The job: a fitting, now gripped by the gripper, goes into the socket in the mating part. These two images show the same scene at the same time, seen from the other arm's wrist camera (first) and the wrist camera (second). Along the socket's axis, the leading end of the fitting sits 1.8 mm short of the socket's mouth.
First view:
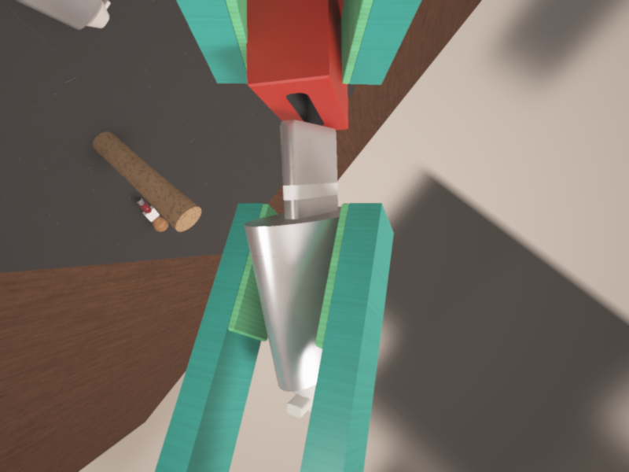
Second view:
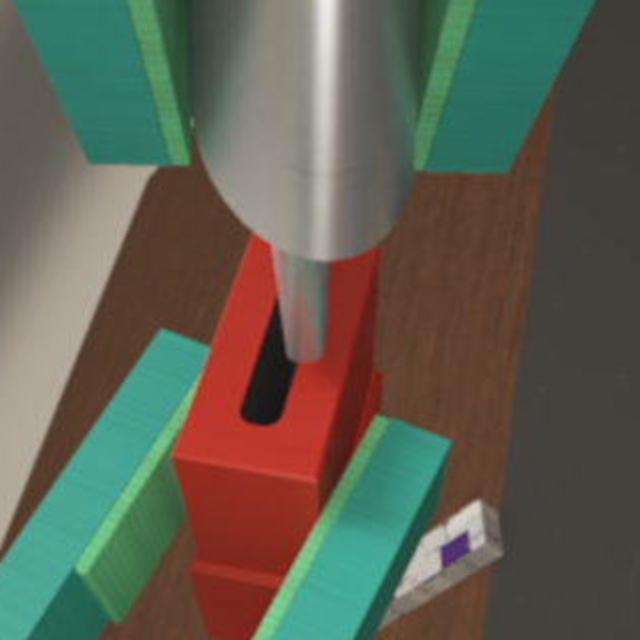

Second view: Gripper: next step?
Swing the fitting's rear end 3° to the left and 8° toward the viewer, pivoting on its tip. Twist it 19° clockwise, as seen from its rear end. Move the fitting 2 mm to the left and 6 mm toward the viewer. Then guide it straight in.

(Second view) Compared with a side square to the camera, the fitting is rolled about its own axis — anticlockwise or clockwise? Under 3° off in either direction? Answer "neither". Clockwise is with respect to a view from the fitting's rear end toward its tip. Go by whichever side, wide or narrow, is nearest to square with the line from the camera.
Anticlockwise

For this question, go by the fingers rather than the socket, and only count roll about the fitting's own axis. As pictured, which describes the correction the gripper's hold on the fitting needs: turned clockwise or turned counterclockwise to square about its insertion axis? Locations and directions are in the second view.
It needs to be turned clockwise.

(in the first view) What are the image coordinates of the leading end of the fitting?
(310, 125)

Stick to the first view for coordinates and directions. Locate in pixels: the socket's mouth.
(307, 111)

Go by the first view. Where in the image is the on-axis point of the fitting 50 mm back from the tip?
(317, 298)

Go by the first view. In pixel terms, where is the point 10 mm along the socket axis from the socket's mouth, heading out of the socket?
(308, 150)

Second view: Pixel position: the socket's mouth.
(282, 343)

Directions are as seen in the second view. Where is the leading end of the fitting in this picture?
(296, 298)

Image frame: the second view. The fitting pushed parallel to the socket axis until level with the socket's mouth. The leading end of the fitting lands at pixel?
(296, 309)

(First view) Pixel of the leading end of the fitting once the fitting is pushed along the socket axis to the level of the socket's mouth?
(310, 119)

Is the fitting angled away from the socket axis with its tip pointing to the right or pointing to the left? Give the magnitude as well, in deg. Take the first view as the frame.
Left, 1°
